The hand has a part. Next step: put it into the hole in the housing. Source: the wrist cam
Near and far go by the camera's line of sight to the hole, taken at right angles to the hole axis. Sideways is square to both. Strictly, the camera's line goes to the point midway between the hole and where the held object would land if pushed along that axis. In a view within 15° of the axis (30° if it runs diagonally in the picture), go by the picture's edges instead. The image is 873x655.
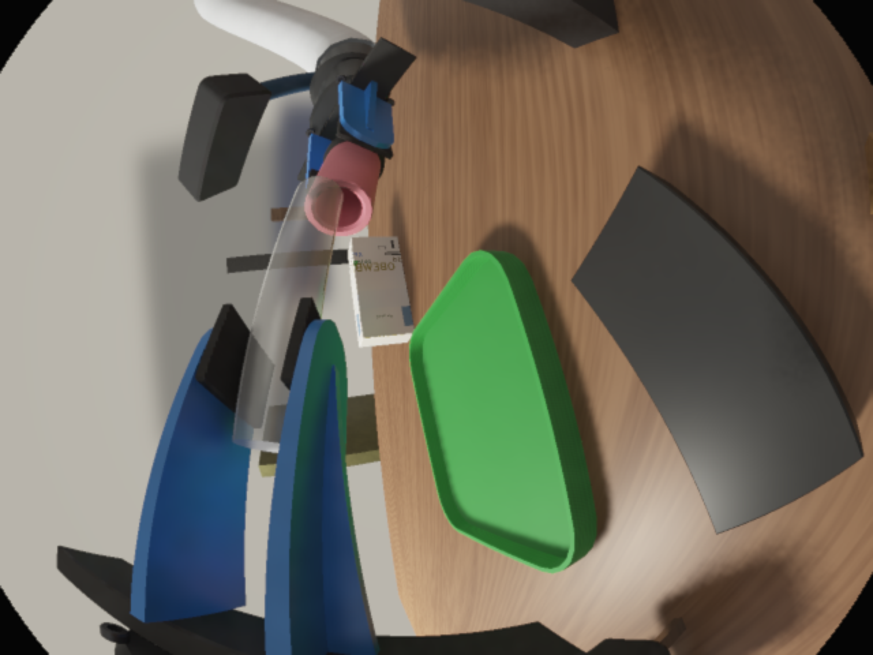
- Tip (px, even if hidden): (319,194)
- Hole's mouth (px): (338,209)
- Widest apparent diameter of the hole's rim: 48 px
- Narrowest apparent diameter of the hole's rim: 39 px
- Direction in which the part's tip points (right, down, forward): [-0.07, -0.87, 0.49]
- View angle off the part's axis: 37°
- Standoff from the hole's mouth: 1.5 mm
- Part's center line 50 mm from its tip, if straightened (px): (271,335)
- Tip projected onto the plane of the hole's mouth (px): (321,191)

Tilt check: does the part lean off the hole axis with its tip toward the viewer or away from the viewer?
Toward

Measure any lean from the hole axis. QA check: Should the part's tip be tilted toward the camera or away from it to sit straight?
The tip should be tilted 4° away from the camera.

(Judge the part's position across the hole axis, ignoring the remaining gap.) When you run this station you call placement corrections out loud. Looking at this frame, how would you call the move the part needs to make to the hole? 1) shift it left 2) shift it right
2

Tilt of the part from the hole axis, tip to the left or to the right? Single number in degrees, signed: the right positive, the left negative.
-3

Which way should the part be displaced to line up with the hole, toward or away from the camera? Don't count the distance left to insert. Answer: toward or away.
away

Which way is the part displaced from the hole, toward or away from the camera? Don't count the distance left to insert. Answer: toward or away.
toward
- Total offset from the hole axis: 8.3 mm
